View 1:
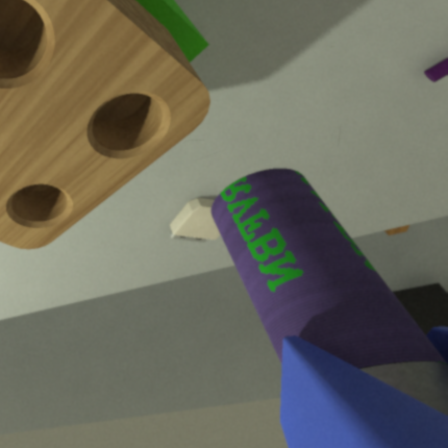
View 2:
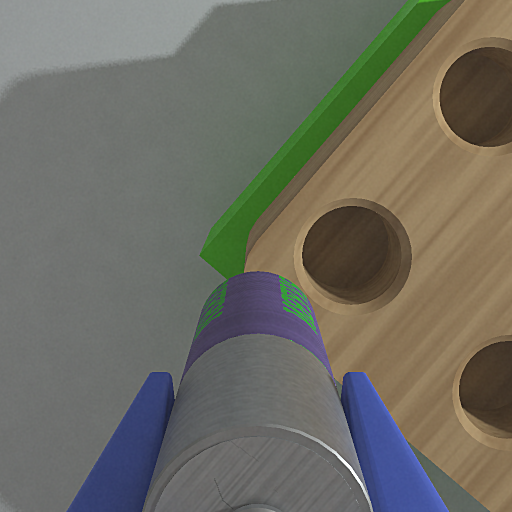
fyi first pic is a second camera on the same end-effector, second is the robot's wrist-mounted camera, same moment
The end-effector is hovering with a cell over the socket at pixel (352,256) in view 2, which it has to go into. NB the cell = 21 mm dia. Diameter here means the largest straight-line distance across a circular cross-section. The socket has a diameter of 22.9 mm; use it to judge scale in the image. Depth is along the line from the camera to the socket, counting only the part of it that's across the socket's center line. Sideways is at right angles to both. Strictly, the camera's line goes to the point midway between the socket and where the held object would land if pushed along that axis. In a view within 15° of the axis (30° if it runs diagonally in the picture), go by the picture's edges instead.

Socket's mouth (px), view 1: (128, 127)
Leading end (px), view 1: (256, 199)
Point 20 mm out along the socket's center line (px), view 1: (142, 169)
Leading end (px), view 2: (257, 329)
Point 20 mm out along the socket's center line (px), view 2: (364, 274)
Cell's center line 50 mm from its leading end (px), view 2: (257, 447)
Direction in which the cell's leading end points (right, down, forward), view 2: [0.00, -0.04, 1.00]
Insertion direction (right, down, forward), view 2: [0.00, -0.04, 1.00]
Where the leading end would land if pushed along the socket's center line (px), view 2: (257, 283)
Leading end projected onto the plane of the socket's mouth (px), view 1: (200, 105)

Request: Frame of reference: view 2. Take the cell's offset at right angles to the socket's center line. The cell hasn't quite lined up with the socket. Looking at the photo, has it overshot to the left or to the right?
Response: It has overshot to the left.

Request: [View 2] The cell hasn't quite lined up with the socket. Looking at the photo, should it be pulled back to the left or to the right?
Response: It should be pulled back to the right.

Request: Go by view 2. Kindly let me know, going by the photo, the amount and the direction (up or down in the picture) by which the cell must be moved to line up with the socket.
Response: Up, 6.1 mm

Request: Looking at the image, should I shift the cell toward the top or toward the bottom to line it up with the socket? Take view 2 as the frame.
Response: Shift it toward the top of the image.
